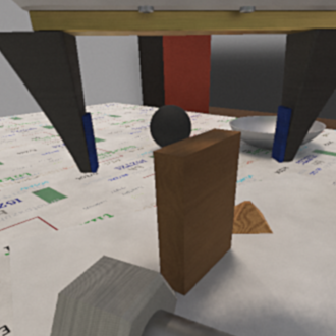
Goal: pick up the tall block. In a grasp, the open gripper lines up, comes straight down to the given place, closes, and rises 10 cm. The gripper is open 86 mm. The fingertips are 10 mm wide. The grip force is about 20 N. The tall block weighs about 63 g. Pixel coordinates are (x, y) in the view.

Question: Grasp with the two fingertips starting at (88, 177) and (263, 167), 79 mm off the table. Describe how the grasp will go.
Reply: It slips out as the fingers close.
